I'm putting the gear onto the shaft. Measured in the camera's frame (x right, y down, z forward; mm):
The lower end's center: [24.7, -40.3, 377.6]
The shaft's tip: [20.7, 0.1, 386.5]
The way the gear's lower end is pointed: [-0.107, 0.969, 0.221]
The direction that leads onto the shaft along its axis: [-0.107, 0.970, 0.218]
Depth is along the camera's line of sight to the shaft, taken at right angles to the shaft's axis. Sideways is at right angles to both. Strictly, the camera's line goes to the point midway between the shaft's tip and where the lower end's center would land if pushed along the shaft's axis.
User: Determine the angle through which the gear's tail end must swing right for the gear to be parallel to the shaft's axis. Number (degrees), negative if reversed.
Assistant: 0

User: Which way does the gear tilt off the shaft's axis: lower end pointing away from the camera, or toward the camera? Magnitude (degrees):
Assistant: 0°

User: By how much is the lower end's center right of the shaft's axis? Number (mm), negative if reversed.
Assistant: -0.5
